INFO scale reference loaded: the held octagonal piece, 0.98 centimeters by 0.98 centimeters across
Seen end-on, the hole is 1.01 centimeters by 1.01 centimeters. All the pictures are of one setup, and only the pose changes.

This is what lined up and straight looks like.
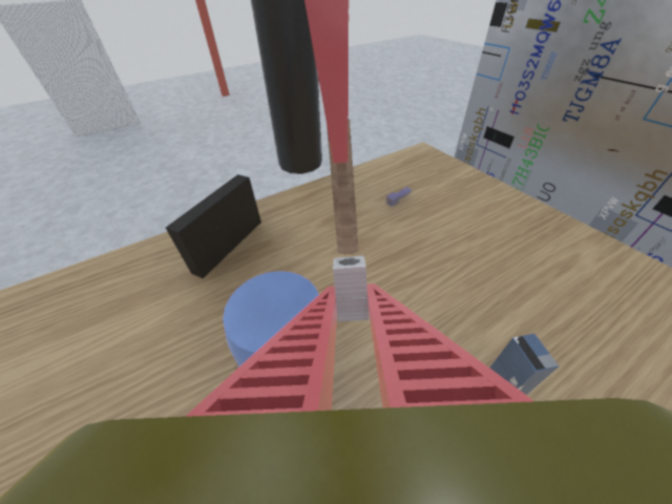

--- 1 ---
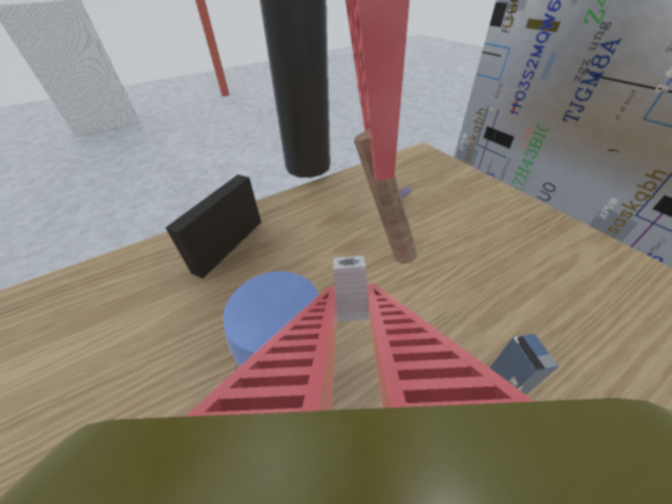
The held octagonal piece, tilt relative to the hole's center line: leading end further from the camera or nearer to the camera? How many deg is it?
Further, 20.3 degrees
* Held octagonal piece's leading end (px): (406, 256)
